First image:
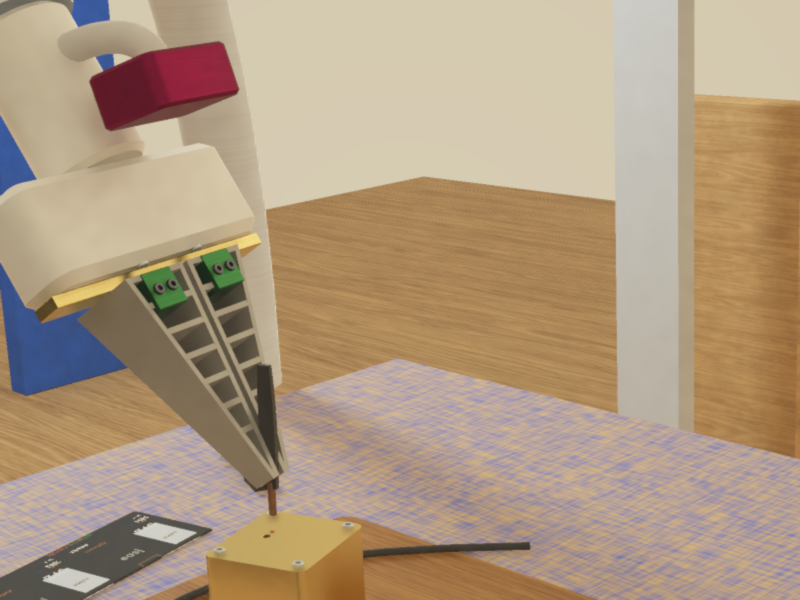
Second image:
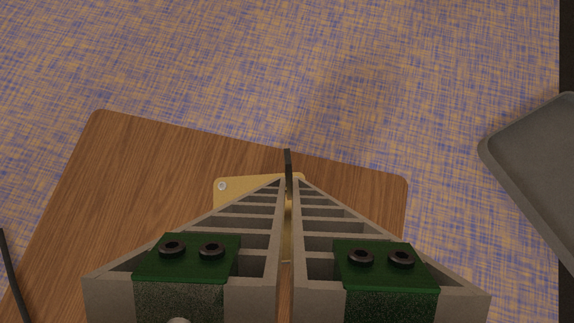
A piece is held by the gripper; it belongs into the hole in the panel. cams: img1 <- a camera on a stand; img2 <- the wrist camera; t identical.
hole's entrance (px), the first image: (266, 536)
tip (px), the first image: (273, 515)
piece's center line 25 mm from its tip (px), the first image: (269, 459)
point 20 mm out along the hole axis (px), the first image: (263, 494)
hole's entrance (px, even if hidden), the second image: (260, 233)
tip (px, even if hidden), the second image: (289, 197)
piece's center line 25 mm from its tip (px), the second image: (288, 186)
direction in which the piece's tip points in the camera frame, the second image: [0.02, 0.32, 0.95]
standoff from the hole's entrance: 19.0 mm
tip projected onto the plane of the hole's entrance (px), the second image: (289, 204)
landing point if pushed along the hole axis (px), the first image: (276, 556)
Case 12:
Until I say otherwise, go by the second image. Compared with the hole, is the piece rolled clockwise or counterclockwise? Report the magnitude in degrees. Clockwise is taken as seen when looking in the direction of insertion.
Can't tell exactly from this view: somewhere between 32° clockwise and 7° counterclockwise. I'd look again from closer, or from another side.
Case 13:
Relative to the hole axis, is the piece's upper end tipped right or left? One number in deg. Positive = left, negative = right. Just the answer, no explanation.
1
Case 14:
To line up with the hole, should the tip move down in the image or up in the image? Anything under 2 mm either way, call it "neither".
down
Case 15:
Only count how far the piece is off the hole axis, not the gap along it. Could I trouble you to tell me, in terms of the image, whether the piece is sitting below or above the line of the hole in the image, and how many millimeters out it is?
Above, 16.8 mm
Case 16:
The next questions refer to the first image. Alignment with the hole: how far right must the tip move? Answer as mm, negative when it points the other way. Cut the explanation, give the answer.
-3.7
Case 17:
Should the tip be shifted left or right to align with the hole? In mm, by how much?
3.7 mm left
